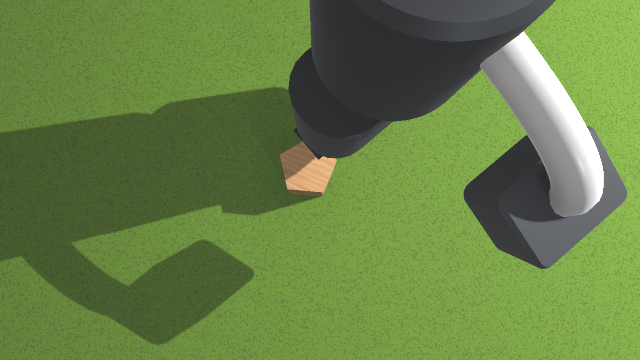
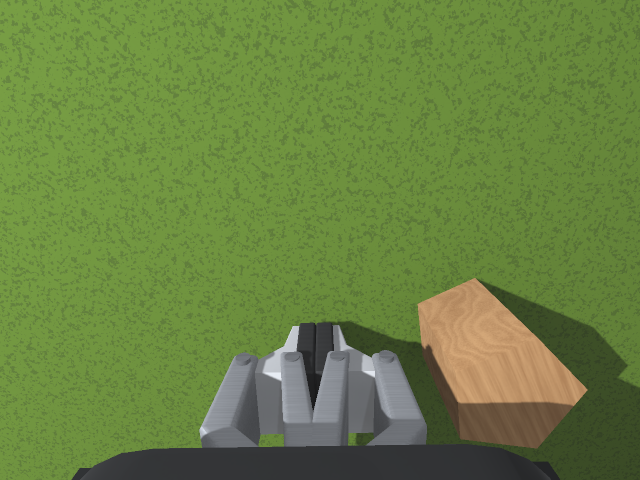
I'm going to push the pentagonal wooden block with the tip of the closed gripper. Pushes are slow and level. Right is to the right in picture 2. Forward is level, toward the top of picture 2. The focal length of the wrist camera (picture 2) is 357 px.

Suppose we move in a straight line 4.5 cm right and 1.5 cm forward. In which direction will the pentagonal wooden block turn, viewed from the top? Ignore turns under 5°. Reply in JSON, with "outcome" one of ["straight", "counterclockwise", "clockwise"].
{"outcome": "clockwise"}

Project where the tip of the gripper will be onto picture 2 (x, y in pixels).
(439, 316)

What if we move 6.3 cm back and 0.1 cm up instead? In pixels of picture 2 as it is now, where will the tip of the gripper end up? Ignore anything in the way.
(317, 479)

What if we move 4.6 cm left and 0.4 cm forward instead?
(194, 343)

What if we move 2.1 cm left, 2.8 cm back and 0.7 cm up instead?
(262, 425)

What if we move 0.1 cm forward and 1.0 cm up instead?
(316, 366)
